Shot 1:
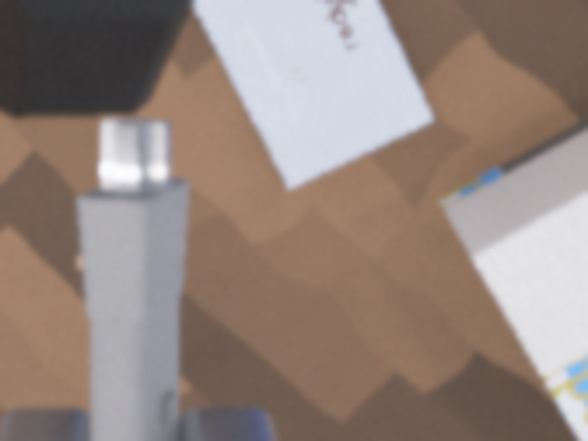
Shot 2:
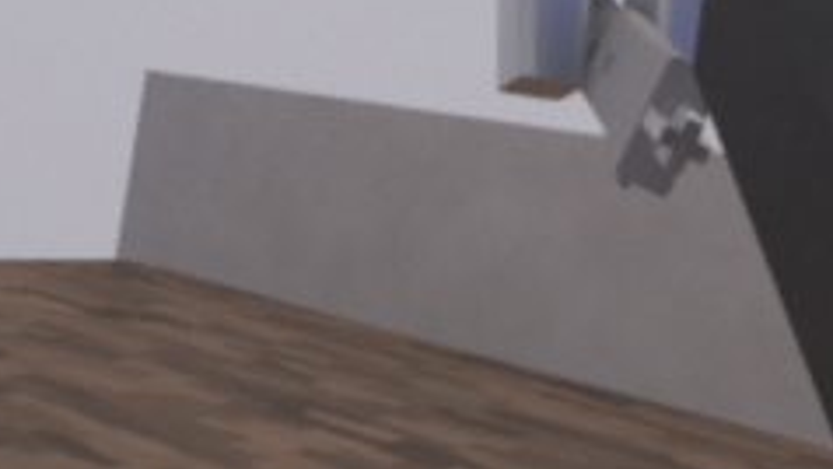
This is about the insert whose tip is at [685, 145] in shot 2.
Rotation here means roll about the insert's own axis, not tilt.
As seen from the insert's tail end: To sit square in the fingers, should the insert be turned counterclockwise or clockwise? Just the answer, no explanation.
Clockwise
